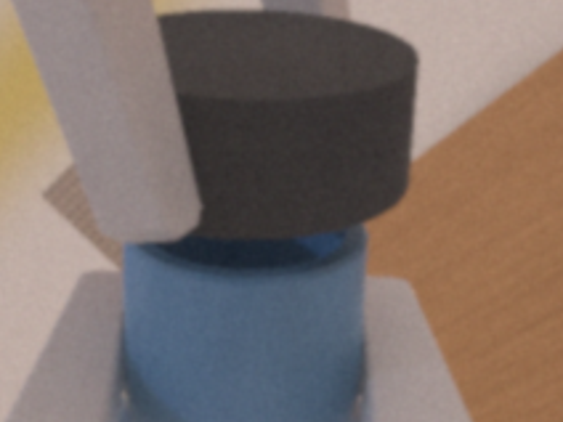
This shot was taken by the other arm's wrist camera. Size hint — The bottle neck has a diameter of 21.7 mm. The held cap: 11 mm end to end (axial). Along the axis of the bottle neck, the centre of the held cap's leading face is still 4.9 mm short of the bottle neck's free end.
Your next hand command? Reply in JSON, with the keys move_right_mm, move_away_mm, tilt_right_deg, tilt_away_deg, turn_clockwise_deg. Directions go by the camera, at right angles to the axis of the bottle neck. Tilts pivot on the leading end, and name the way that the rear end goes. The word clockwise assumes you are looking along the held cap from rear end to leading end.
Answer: {"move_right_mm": 0.0, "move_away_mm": 0.0, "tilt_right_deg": 0, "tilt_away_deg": 0, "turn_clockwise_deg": 0}
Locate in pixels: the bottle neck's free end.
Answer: (246, 225)
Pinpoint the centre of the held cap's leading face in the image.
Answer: (247, 174)
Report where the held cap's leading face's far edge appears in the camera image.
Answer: (248, 122)
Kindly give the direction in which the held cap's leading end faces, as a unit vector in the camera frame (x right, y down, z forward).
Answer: [-0.02, 0.93, 0.37]
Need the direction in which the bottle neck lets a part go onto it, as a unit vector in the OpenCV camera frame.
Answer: [-0.02, 0.93, 0.37]
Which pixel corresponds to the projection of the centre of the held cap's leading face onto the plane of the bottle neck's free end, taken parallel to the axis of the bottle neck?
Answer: (246, 225)
